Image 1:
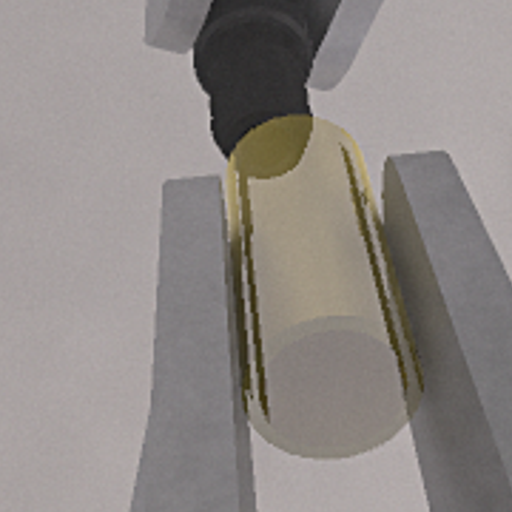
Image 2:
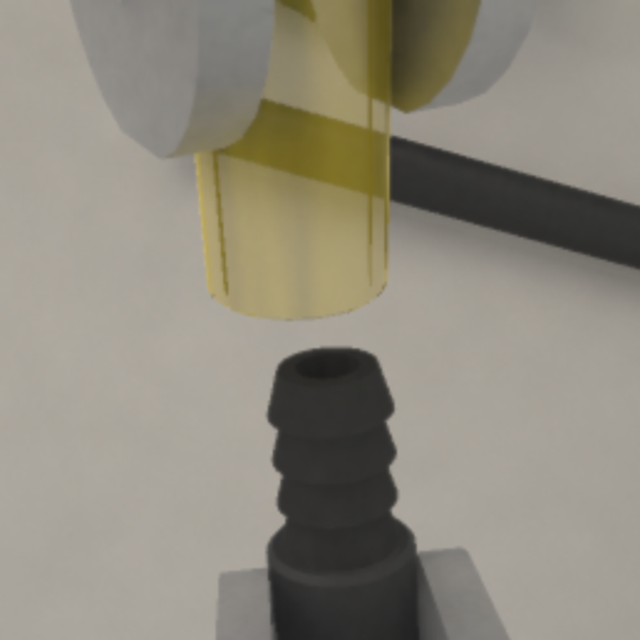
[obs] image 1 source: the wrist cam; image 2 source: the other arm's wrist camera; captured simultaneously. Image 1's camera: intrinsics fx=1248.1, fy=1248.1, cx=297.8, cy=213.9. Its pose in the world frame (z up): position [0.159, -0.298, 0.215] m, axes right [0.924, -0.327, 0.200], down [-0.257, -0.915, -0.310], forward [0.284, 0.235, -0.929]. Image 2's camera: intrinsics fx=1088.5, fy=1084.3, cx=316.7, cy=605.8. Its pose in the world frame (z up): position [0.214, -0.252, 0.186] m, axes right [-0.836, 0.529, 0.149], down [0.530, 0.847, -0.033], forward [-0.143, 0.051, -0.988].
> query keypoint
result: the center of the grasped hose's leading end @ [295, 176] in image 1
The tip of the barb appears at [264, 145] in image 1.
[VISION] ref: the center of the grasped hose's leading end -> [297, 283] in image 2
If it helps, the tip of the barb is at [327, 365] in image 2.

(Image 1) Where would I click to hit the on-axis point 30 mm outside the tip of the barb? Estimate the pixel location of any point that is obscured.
[293, 360]
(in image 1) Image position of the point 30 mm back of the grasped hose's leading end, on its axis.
[332, 383]
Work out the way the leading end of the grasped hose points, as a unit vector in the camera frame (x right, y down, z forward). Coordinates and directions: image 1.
[-0.09, -0.51, 0.85]
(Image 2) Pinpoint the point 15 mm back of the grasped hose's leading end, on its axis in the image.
[288, 55]
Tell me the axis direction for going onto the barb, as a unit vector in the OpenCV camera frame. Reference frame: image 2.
[0.08, 0.82, 0.56]
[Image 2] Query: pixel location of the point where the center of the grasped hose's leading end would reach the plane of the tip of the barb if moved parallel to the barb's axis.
[305, 377]
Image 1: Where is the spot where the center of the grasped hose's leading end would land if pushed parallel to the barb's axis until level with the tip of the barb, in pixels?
[288, 133]
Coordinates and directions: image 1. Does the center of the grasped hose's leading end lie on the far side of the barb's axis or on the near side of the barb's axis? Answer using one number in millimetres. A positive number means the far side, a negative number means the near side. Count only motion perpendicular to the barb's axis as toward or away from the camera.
-1
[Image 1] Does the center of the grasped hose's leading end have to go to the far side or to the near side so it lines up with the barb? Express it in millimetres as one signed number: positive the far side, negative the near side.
1
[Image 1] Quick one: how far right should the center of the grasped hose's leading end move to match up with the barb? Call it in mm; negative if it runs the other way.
-2
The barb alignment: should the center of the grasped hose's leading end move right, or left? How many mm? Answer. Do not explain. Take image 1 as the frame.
Left, 2 mm
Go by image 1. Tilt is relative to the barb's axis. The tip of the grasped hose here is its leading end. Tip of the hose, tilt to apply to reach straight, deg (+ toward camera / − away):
6°
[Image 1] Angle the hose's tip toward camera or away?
toward
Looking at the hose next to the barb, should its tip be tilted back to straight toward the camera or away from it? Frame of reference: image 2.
Its tip should be tilted back toward the camera.
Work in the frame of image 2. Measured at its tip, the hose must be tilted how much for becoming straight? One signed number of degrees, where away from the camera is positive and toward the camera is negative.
-5°
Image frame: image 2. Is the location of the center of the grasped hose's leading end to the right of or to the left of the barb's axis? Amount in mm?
Left, 2 mm
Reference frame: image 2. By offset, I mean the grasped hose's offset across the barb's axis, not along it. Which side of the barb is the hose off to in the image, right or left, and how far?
Left, 2 mm
